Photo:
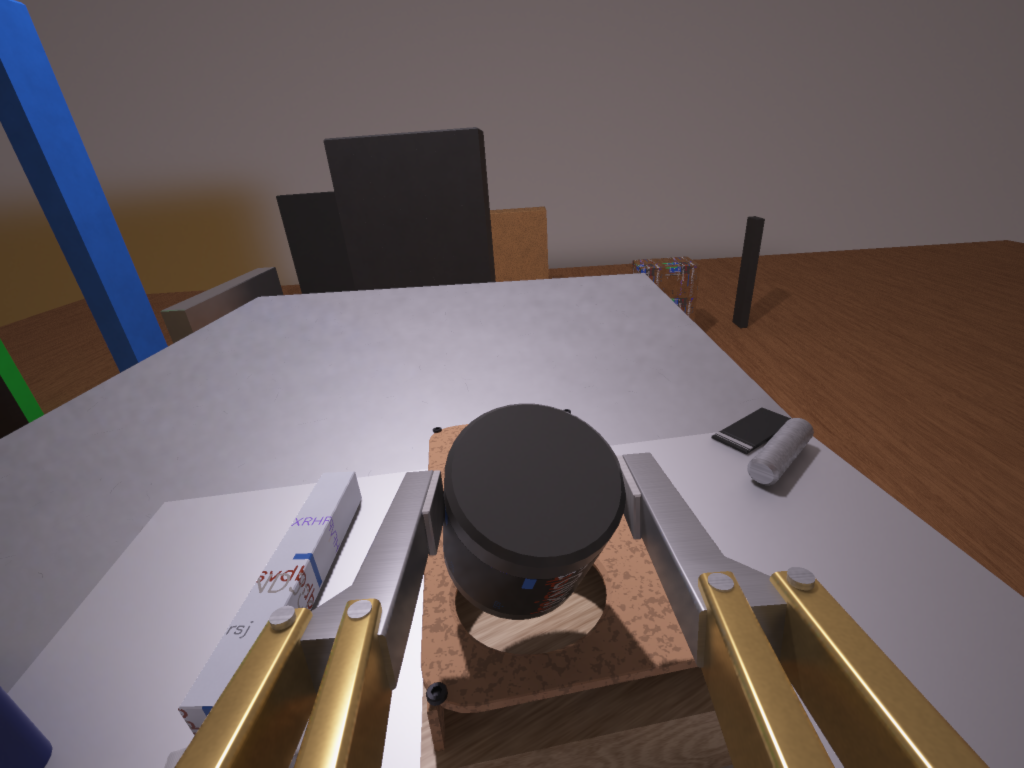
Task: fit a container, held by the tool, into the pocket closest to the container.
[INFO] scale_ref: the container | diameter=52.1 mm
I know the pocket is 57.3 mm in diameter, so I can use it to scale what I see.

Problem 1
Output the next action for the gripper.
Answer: Tilt the container's rear end 10° left and 31° to the far side, pivoting on its leading end. Move the container 4 mm right. Then slide it straight in.
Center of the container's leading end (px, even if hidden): x=514, y=544
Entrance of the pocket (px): x=529, y=585
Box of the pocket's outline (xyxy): [454, 538, 606, 650]
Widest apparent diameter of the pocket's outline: 152 px
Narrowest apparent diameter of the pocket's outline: 112 px
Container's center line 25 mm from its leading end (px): x=524, y=514
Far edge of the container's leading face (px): x=515, y=485
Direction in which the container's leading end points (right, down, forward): [-0.12, 0.65, 0.75]
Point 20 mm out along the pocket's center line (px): x=525, y=541
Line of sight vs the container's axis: 23°
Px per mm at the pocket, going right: 2.6
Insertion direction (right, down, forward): [0.09, 0.94, 0.32]
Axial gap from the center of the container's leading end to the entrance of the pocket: 20 mm
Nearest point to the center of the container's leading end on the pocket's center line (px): x=525, y=542
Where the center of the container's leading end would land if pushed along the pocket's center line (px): x=519, y=587
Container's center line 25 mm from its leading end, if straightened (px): x=508, y=484
